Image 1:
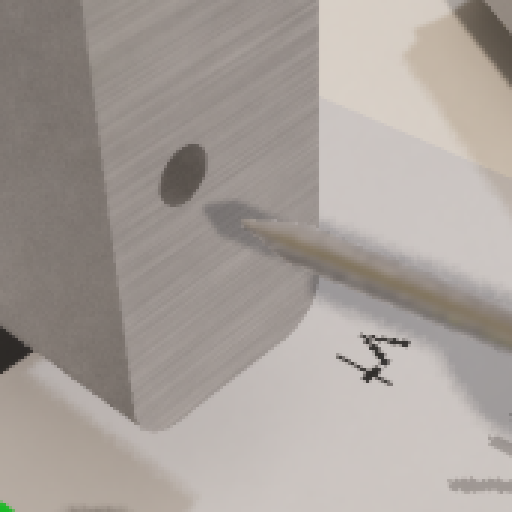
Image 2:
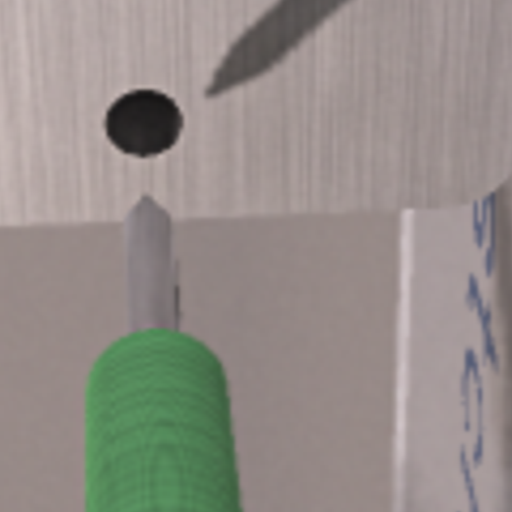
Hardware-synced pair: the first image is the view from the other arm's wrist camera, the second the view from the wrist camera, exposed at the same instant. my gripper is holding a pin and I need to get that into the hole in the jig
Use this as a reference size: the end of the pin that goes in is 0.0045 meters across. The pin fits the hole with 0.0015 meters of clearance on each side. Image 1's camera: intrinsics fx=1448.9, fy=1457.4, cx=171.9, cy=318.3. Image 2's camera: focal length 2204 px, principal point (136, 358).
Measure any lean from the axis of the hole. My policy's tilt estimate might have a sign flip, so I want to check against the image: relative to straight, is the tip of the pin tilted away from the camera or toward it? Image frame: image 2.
The tip is tilted away from the camera.
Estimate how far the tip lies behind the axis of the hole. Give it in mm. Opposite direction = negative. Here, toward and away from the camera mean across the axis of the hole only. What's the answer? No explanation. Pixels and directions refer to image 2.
1.6
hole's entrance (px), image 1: (183, 175)
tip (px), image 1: (242, 221)
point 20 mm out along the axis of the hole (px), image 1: (321, 253)
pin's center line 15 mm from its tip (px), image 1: (366, 271)
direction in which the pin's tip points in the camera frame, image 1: [-0.81, -0.37, 0.46]
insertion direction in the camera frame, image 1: [-0.70, -0.45, 0.55]
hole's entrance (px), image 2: (144, 123)
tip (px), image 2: (146, 197)
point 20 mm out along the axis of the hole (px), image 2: (148, 239)
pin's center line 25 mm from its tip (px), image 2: (152, 317)
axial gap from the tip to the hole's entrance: 10.5 mm
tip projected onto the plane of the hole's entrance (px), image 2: (143, 138)
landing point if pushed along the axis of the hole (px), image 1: (173, 181)
